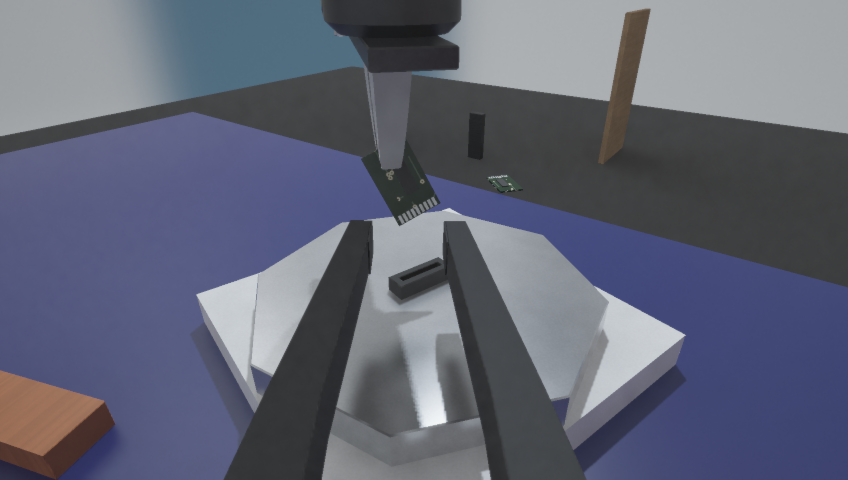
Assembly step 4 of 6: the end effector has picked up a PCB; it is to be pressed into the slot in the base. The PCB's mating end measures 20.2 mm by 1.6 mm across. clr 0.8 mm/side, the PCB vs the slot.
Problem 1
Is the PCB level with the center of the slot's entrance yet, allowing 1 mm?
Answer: no
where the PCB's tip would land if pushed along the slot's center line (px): (420, 271)
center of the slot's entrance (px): (420, 270)
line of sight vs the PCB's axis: 78.9°
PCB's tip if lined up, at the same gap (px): (420, 214)
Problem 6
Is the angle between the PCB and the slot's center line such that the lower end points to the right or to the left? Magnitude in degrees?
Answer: right, 27.8°
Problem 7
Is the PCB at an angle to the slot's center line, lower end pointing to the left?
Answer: no
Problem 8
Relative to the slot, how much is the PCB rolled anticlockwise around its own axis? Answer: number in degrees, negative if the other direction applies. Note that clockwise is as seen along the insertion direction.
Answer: -25.4
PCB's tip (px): (419, 214)
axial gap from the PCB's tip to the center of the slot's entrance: 29 mm
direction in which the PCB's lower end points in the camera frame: [0.47, 0.85, 0.24]
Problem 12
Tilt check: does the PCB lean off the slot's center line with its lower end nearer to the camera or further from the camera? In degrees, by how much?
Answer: nearer, 13.8°
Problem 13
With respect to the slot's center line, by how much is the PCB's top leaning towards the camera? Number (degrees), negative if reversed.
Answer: -13.8
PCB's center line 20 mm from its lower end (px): (396, 173)
